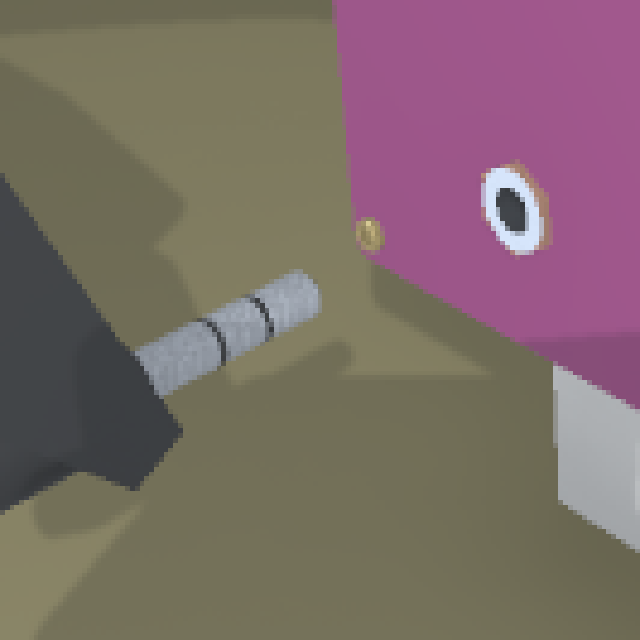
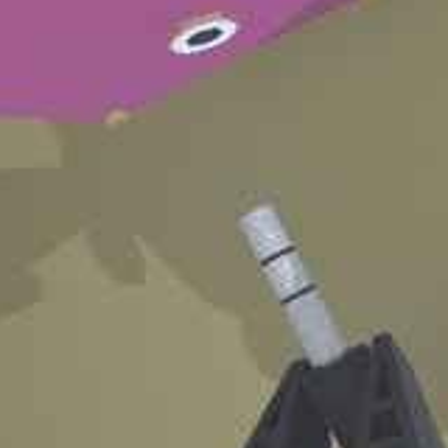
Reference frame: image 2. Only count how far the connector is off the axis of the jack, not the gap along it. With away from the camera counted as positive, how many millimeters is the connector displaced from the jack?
2 mm

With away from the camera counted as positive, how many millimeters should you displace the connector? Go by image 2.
-2 mm

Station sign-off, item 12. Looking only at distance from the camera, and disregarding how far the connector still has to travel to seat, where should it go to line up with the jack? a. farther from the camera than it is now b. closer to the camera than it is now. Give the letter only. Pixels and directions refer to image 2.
b

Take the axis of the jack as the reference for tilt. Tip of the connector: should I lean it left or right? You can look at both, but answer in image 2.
Right.

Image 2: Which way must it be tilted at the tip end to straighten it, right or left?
right

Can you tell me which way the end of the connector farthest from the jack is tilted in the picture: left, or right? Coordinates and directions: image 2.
Right

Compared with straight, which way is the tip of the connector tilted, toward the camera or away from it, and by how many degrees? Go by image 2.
Away from the camera, 4°

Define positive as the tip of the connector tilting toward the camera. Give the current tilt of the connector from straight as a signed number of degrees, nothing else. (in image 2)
-4

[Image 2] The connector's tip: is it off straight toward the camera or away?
Away, by 4°.

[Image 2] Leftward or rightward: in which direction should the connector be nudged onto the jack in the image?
Rightward

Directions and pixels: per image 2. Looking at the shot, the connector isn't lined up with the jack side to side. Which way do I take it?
Right

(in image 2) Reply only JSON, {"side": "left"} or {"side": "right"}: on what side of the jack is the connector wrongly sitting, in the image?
{"side": "left"}
